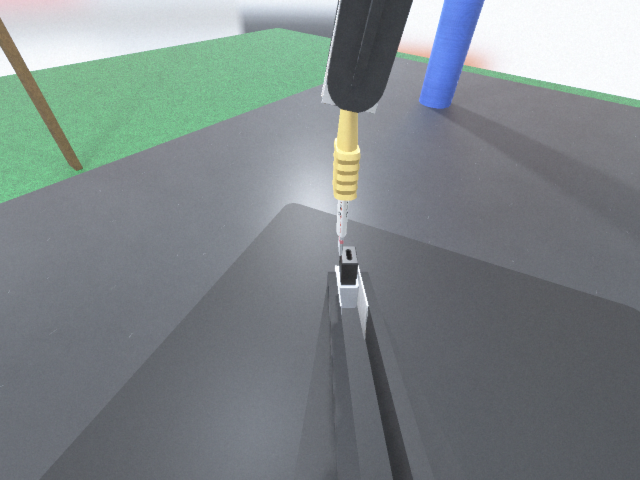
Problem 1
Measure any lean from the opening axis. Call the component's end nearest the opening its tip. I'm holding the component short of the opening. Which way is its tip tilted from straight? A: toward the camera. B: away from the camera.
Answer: B
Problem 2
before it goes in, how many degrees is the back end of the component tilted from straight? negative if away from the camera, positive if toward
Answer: +2°
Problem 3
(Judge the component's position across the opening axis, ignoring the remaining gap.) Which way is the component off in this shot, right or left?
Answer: It's off to the left.
